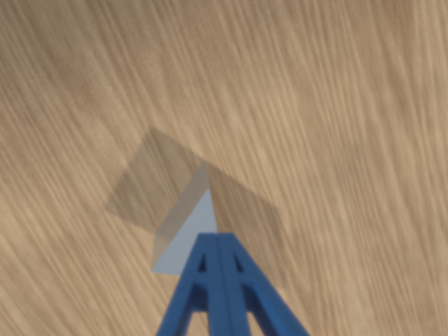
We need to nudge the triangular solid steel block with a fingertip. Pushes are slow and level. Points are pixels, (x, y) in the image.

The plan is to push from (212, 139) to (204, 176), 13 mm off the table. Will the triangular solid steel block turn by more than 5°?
No
